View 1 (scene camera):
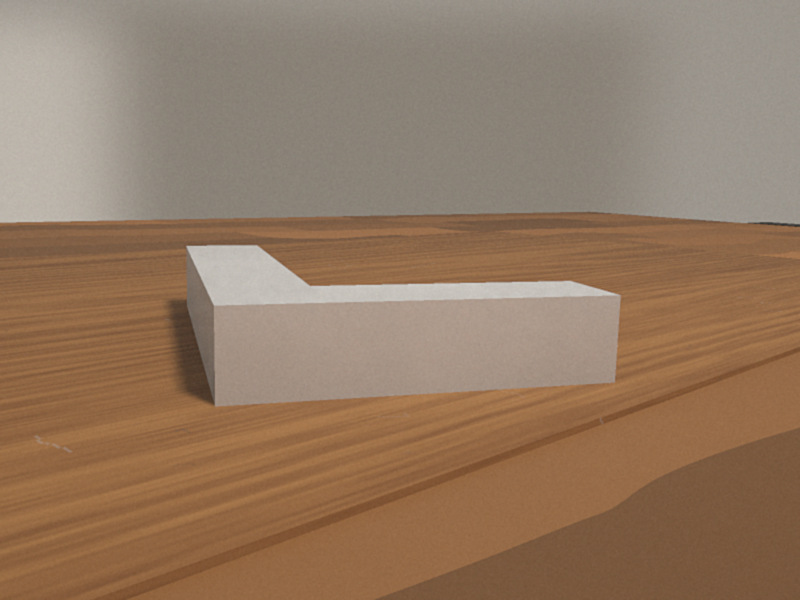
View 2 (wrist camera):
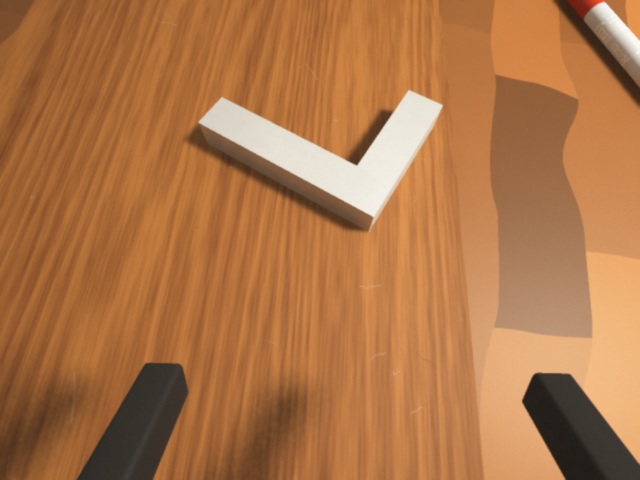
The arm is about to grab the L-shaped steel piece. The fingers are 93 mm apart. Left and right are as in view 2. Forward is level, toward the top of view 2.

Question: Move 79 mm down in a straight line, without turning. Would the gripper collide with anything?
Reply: No.
